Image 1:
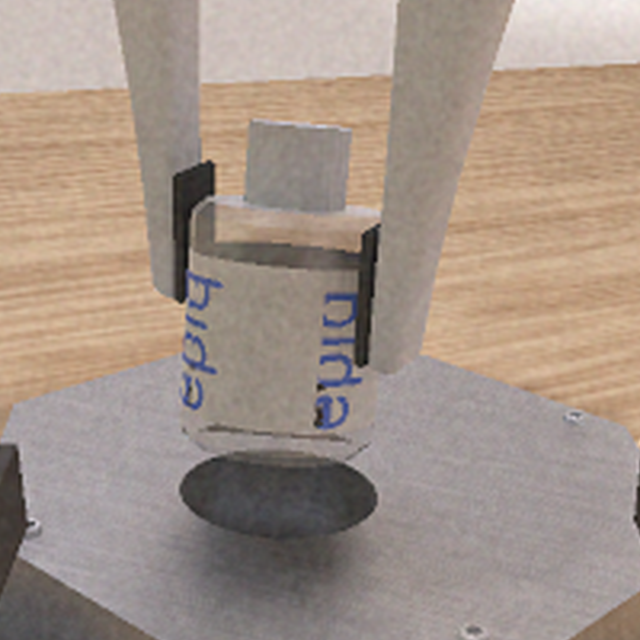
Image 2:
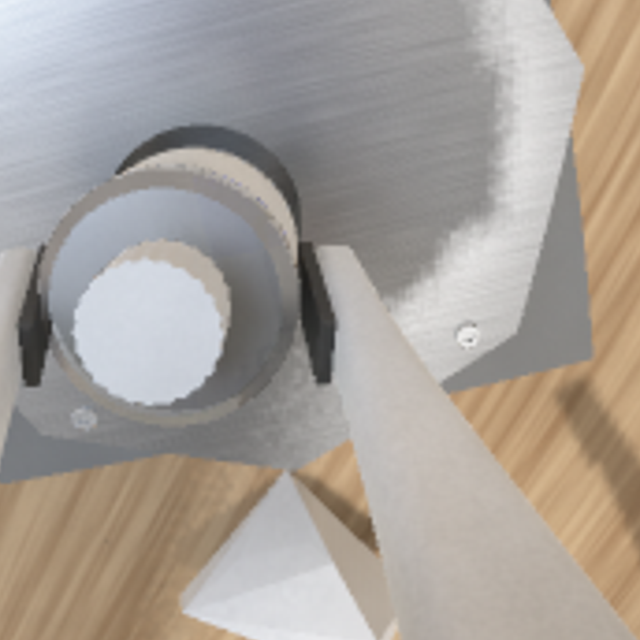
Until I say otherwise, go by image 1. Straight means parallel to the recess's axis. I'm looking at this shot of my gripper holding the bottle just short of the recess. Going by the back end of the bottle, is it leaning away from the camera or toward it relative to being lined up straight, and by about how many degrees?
Away from the camera, 10°

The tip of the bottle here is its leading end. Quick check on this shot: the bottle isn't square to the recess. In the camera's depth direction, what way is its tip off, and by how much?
Toward the camera, 10°

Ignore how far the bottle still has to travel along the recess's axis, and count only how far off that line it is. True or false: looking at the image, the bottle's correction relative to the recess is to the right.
True
